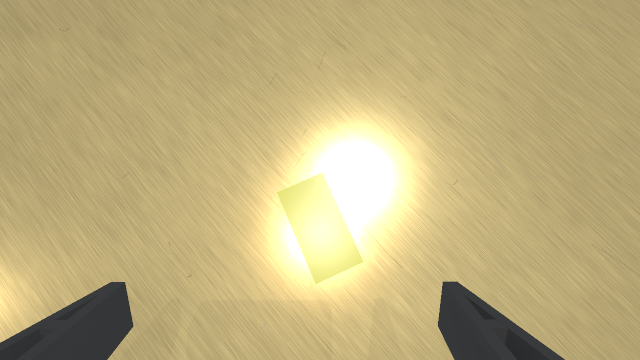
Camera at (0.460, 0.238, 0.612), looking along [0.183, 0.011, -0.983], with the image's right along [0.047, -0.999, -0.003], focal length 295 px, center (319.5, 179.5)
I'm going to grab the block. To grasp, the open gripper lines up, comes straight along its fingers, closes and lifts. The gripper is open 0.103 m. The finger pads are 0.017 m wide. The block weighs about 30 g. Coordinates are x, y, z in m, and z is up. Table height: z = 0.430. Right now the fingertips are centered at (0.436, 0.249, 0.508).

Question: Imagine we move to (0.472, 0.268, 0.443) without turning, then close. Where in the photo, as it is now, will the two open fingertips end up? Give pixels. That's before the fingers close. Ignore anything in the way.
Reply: (179, 210) and (359, 209)

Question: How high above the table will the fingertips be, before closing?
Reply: 0.013 m

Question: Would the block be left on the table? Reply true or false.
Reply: false

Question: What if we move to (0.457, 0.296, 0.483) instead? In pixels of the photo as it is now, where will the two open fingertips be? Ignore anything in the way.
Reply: (65, 234) and (305, 233)

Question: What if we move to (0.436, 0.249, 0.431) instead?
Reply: (212, 274) and (388, 273)

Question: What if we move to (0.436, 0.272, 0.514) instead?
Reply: (47, 305) and (375, 304)
